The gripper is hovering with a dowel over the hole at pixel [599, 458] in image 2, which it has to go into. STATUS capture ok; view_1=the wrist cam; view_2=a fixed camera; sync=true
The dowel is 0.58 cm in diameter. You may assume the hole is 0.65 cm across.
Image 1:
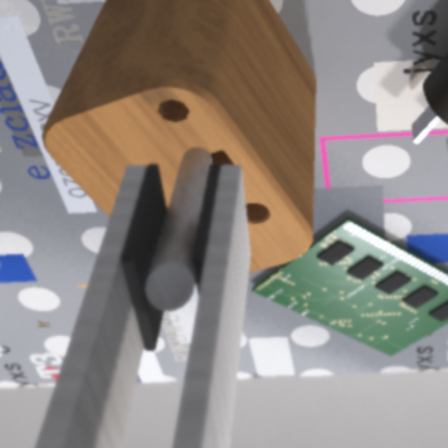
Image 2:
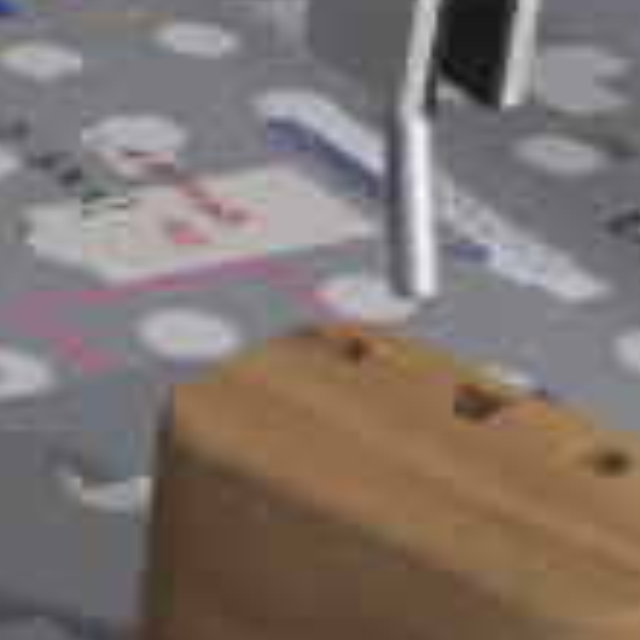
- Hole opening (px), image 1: (254, 213)
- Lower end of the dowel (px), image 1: (196, 162)
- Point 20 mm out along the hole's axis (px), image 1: (244, 304)
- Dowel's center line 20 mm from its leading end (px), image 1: (187, 203)
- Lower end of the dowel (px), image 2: (416, 295)
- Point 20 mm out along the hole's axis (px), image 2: (632, 296)
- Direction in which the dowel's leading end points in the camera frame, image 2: [0.05, 1.00, -0.01]
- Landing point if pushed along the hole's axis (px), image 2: (405, 359)
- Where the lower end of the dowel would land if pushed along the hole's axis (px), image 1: (203, 128)
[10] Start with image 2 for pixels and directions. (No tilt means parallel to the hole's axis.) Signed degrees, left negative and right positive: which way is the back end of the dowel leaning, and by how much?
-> -13°
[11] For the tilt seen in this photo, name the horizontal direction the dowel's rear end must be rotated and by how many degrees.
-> Right, 13°
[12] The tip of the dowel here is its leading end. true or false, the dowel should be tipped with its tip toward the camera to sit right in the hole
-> false
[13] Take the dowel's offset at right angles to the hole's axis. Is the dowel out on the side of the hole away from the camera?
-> Yes
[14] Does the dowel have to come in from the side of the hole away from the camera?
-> Yes
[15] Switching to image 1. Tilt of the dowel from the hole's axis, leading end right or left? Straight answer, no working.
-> Left
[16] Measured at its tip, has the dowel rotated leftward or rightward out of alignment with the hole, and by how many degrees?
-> Leftward, 2°
